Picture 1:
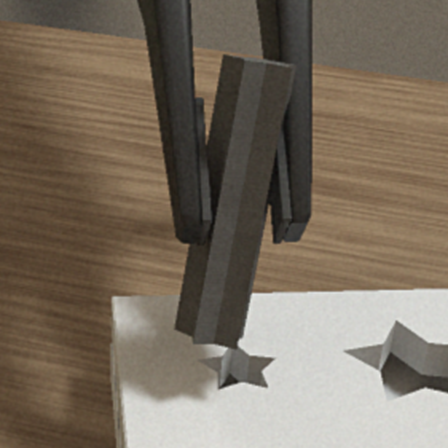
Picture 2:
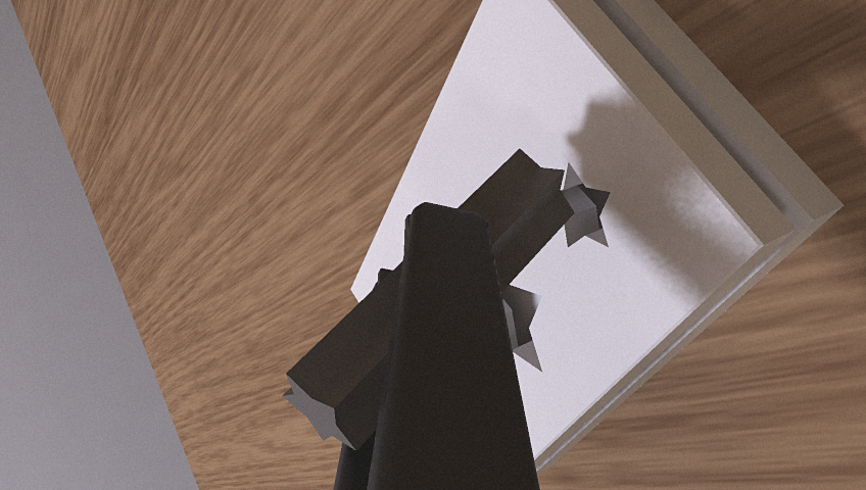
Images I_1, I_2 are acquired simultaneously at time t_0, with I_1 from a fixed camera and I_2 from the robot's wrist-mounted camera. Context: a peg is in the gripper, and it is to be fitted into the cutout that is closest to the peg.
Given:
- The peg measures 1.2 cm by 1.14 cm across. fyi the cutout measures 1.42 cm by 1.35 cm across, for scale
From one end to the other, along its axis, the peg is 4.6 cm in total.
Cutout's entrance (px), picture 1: [238, 367]
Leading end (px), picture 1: [210, 337]
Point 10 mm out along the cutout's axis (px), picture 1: [242, 321]
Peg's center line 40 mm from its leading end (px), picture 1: [254, 99]
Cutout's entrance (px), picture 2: [579, 209]
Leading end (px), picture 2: [539, 185]
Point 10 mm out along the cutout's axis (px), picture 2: [530, 227]
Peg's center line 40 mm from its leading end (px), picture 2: [351, 378]
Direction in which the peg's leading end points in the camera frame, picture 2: [0.62, -0.60, 0.50]
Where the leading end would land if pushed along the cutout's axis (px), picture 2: [584, 169]
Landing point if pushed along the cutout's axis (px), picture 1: [207, 379]
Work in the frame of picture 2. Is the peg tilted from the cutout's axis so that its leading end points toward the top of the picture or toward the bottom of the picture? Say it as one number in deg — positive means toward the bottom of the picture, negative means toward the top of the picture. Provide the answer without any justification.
-21
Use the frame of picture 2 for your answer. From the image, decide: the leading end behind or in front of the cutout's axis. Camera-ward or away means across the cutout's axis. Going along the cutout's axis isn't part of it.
In front
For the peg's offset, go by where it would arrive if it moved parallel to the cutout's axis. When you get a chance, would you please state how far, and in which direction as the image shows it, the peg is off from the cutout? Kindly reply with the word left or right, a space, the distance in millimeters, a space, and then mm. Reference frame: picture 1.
left 5 mm
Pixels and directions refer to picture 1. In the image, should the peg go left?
No
